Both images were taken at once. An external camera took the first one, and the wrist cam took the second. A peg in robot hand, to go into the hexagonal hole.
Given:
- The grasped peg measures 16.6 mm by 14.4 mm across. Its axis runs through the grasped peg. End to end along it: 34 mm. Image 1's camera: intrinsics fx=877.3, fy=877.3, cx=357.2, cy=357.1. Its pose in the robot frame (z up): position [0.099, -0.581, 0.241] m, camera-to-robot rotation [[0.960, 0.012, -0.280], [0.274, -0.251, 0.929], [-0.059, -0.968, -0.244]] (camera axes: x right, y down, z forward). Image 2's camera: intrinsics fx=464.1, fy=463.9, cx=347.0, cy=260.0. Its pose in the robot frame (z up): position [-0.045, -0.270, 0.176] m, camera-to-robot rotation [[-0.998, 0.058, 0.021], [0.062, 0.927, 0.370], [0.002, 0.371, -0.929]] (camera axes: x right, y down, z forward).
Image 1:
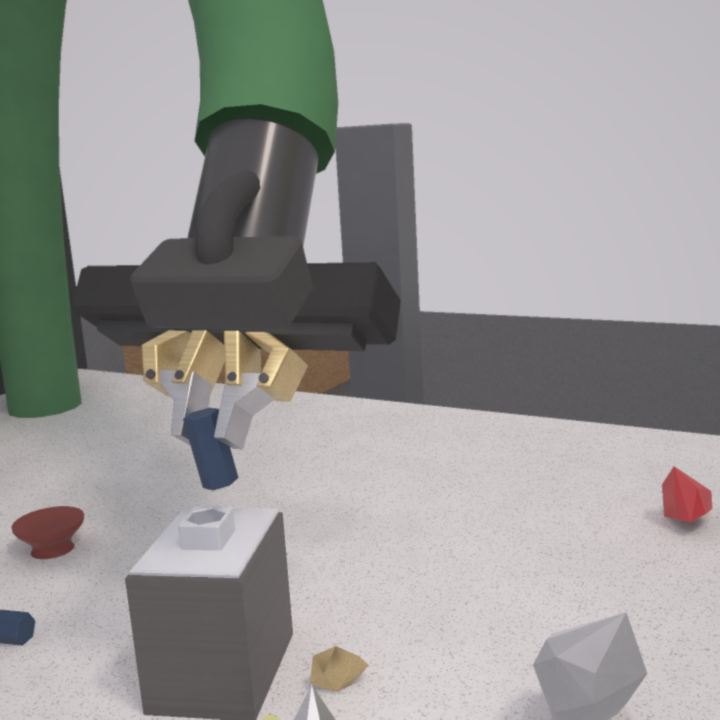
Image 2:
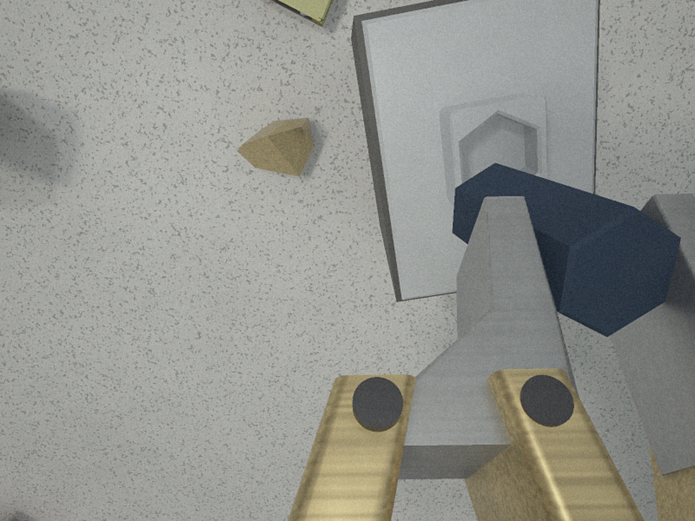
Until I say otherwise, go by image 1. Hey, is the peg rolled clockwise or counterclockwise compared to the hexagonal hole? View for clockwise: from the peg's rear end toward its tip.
clockwise
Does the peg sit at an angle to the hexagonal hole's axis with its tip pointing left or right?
right
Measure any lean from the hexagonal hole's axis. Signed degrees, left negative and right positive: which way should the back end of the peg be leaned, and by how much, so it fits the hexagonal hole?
+9°
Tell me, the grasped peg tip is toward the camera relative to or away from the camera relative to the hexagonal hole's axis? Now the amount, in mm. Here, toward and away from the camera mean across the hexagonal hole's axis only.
away, 3.2 mm
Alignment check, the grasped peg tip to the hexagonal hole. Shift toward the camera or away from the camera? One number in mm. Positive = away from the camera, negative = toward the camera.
-3.2
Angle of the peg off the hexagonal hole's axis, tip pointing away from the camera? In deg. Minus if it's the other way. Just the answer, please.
-4
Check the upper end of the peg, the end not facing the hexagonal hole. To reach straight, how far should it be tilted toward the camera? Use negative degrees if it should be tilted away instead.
4°
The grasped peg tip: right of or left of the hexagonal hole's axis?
right
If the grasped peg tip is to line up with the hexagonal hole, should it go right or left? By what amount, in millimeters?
left, 8.0 mm
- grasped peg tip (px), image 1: (221, 483)
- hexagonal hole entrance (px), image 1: (206, 515)
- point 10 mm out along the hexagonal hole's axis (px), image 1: (203, 494)
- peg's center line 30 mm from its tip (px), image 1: (203, 421)
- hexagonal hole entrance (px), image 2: (500, 158)
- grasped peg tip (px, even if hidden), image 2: (489, 207)
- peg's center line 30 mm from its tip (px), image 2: (600, 265)
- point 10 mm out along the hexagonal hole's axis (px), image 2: (517, 167)
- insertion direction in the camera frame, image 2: [0.00, -0.37, 0.93]
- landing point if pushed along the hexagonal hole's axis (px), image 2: (471, 191)
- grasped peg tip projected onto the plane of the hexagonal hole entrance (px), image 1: (223, 510)
